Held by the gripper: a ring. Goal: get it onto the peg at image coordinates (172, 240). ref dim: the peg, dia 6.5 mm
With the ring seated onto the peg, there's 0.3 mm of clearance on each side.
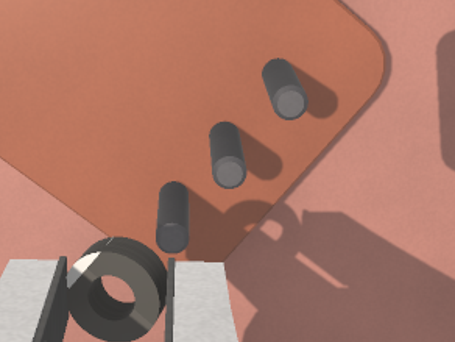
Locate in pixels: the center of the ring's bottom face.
[124, 280]
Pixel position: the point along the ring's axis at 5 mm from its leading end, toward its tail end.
[113, 295]
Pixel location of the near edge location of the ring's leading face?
[127, 236]
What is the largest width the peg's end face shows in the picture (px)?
25
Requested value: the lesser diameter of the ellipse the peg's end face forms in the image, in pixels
23
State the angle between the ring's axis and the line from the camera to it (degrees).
31
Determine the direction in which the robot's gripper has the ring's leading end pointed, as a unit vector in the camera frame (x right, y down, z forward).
[0.25, -0.36, 0.90]
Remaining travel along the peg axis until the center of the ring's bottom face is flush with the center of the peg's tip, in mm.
39.3 mm
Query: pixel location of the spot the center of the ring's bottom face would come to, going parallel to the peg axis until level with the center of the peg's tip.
[137, 189]
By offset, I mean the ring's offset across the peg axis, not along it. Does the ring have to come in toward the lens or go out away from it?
out
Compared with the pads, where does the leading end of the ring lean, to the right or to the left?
right
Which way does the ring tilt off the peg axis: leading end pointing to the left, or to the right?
right
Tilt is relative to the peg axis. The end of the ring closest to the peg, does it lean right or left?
It leans right.
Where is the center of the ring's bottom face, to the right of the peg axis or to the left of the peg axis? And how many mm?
7.4 mm left
